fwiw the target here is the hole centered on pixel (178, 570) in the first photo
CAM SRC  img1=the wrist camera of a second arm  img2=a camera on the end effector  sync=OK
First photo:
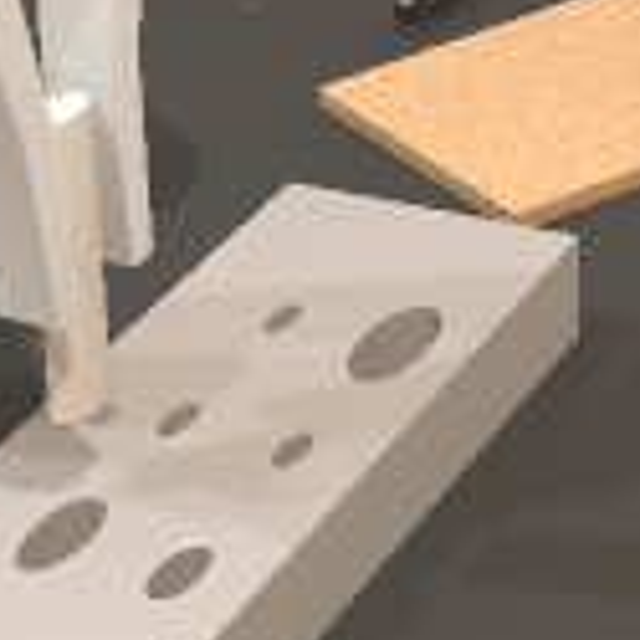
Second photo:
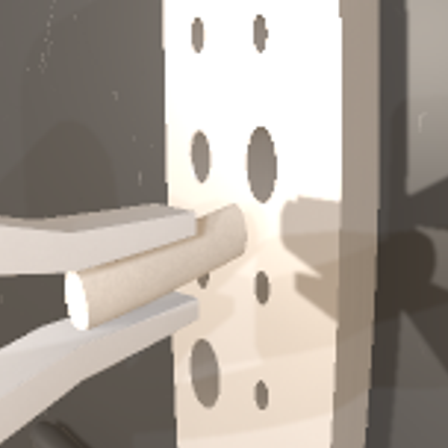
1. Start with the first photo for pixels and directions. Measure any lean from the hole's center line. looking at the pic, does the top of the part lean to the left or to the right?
right
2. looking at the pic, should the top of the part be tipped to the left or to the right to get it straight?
left
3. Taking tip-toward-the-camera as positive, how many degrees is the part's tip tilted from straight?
3.6 degrees
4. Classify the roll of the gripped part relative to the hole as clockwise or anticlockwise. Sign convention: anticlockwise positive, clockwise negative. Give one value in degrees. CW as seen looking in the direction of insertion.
0.0
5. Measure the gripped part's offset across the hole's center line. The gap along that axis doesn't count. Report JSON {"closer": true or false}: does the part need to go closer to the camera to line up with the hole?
{"closer": true}
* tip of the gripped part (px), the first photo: (81, 408)
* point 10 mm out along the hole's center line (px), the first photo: (170, 506)
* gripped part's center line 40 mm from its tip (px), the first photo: (58, 124)
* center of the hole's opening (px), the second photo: (199, 157)
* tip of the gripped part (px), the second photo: (237, 229)
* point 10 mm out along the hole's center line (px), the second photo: (170, 163)
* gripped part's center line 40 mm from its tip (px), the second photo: (84, 298)
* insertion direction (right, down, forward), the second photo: [0.65, -0.02, 0.76]
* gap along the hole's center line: 12.1 mm
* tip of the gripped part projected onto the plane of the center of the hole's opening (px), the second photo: (271, 217)
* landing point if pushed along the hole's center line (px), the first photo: (93, 482)
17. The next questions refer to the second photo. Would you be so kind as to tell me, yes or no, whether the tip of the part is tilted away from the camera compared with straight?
No
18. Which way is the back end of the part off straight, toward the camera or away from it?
Away from the camera, by 1.9°.
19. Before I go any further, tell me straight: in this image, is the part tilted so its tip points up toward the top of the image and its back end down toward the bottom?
Yes
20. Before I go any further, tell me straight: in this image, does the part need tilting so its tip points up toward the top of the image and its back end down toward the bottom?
No
